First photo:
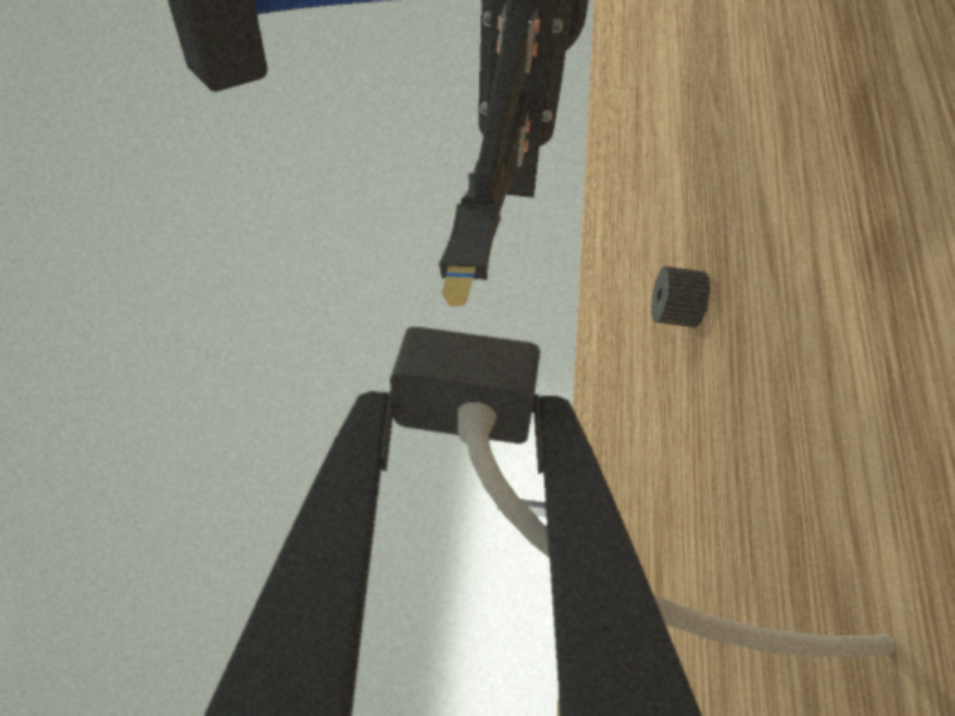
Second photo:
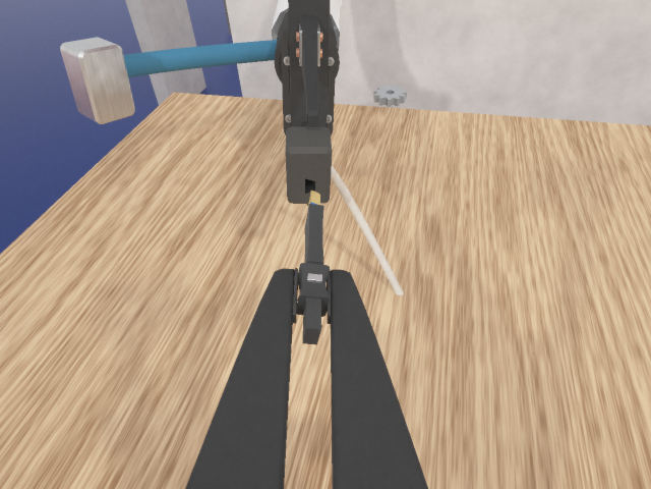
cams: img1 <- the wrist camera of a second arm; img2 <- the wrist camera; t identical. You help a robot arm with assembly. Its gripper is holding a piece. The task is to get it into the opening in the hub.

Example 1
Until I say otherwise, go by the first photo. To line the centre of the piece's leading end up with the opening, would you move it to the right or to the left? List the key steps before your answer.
Leading end at [454, 302], opening at [488, 360]
Gap along the axis ≈ 18.9 mm
Pushed straight in, it lands at [440, 356]
Its miss has a component of 47.5 px to the left
Scale that way ≈ 4.3 px/mm
Offset = 47.5 / 4.3 = 11.0 mm
Answer: Right
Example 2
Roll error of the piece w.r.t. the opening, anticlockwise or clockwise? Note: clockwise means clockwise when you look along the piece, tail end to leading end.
Clockwise
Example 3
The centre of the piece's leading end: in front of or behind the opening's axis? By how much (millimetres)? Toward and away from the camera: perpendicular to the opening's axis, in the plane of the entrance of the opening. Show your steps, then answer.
The first photo: leading end at [454, 302], opening at [488, 360]
The second photo: leading end at [314, 195], opening at [310, 186]
Let g be the gap along the axis, d the offset away from the first photo's camera, and s the offset to the right in the first photo
s ≈ -11.0 mm
In the first photo it looks 12.6 mm out along the axis: 0.74 g - 0.67 d - 0.03 s = 12.6
In the second photo it looks 1.5 mm across the axis (right is positive): 0.99 d + 0.11 s = 1.5
Solving: g = 19.1 mm, d = 2.7 mm
Answer: 2.7 mm behind
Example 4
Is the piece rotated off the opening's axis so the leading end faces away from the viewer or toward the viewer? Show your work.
Leading end at [454, 302]
30 mm back along its center line: [474, 228]
If it were straight, that would be at [474, 231]
The difference has a component of 3.6 px toward the viewer
At about 2.86 px/mm, that's 3.6 / 2.86 = 1.3 mm
Its tail end leans asin(1.3 / 30) = 2° that way, so its leading end points away from the viewer
Answer: Away
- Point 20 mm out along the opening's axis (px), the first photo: [500, 302]
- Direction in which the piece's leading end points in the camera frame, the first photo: [-0.16, 0.75, -0.64]
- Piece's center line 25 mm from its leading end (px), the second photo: [313, 244]
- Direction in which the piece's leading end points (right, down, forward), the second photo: [0.00, -0.74, 0.67]
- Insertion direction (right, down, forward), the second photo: [-0.05, -0.74, 0.67]
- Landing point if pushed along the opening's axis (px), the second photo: [313, 164]
